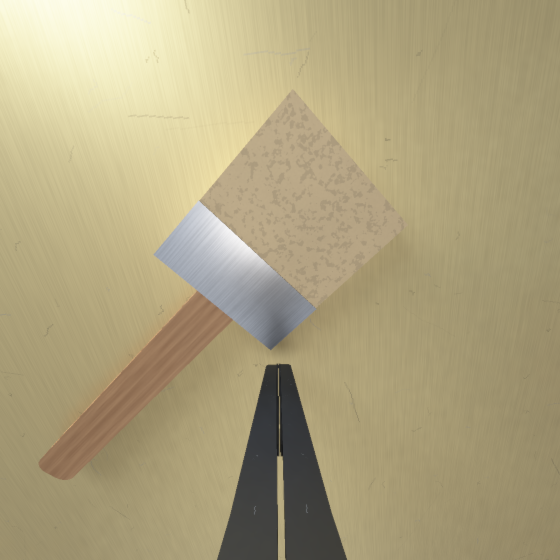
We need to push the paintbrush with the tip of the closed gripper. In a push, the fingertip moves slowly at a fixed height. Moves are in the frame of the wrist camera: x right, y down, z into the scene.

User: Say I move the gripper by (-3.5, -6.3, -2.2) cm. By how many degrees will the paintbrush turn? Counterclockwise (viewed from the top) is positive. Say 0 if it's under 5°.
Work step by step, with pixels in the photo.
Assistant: The push goes from (278, 367) to (182, 217).
In the photo, it goes mostly up.
The center of mass is at (215, 303).
The push's line passes right of the center of mass.
Pushing up, right of the center of mass, turns it counterclockwise.
Answer: 26

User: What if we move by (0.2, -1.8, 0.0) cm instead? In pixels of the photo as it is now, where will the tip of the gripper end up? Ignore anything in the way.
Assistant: (282, 327)

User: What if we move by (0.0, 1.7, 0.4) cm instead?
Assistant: (278, 401)

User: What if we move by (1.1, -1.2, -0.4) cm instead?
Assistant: (304, 343)

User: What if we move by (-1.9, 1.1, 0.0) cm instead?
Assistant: (236, 391)
